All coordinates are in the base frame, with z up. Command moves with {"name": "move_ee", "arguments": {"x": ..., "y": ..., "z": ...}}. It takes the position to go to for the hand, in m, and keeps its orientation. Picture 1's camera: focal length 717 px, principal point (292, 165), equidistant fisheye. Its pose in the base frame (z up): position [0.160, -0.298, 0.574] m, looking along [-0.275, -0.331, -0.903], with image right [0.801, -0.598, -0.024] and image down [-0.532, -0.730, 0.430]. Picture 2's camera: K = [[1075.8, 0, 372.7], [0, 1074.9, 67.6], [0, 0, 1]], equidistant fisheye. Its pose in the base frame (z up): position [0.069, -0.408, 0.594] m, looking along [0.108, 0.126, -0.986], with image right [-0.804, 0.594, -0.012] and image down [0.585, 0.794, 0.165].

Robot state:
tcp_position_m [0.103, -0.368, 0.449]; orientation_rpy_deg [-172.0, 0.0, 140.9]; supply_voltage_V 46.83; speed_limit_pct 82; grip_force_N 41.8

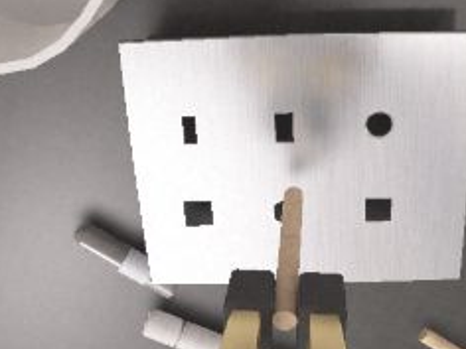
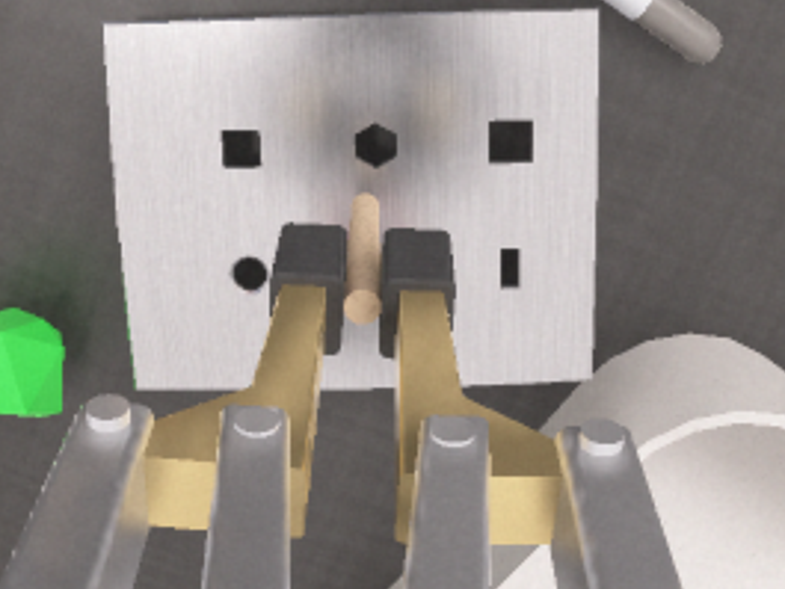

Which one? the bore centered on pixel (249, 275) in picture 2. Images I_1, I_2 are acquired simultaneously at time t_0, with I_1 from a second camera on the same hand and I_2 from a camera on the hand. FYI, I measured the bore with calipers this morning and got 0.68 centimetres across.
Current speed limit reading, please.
82%
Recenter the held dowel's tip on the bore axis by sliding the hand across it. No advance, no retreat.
{"name": "move_ee", "arguments": {"x": 0.131, "y": -0.368, "z": 0.449}}
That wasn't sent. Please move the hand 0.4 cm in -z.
{"name": "move_ee", "arguments": {"x": 0.103, "y": -0.368, "z": 0.445}}
